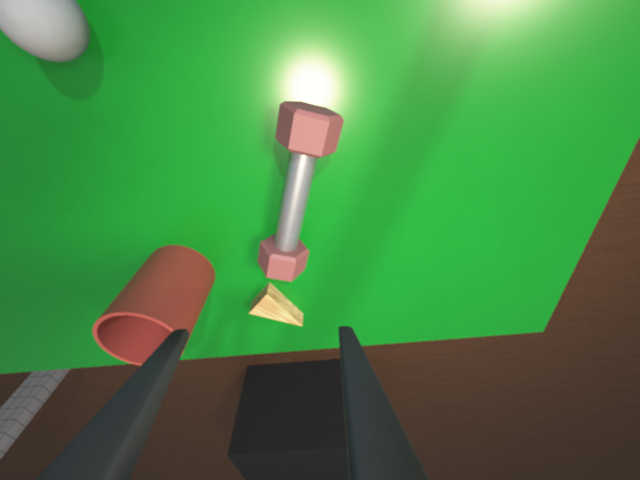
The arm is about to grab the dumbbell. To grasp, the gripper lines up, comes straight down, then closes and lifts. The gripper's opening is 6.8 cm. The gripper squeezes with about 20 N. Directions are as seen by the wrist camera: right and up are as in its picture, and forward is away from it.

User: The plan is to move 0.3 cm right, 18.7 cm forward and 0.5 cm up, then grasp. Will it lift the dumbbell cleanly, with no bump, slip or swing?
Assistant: No.

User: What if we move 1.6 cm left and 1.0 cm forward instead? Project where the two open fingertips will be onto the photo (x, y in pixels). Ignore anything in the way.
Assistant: [165, 324] and [304, 322]

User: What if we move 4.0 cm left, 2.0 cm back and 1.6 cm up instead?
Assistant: [60, 307] and [238, 303]
